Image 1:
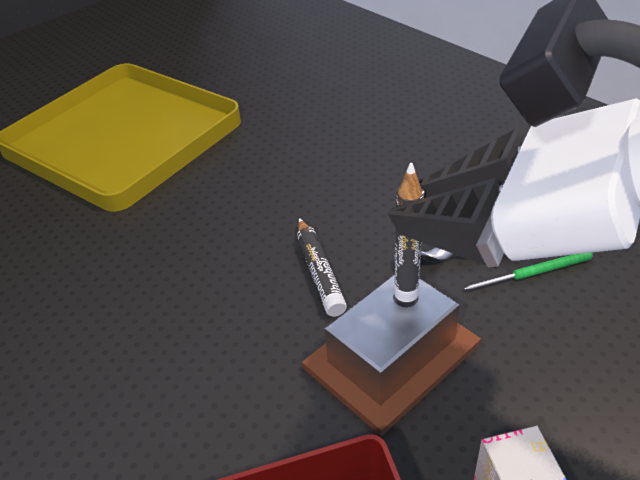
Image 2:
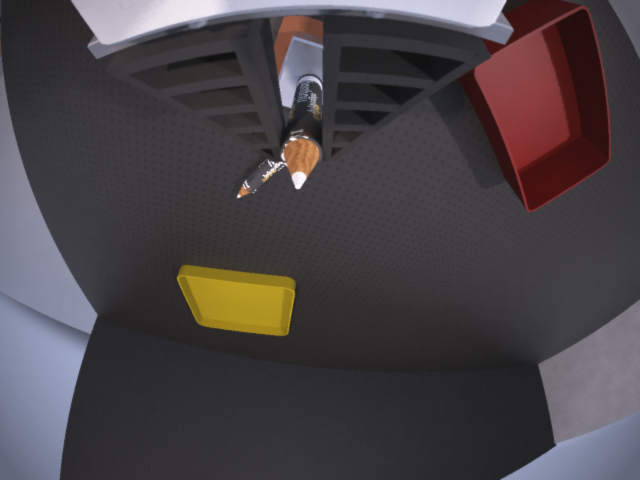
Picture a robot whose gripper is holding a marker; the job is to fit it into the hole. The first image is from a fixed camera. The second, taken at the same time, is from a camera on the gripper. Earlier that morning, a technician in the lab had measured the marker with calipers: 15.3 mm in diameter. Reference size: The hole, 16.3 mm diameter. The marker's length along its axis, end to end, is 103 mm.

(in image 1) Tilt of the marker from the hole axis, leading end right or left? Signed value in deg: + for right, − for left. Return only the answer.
0
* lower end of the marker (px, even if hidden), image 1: [406, 294]
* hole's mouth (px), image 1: [405, 297]
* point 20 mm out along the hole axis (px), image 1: [406, 276]
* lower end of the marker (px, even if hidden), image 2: [309, 87]
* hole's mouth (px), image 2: [309, 85]
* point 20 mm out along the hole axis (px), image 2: [308, 95]
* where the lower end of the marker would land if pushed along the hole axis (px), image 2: [309, 85]
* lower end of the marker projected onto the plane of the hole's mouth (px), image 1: [406, 297]
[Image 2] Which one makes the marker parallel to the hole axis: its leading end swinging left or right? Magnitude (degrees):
0°
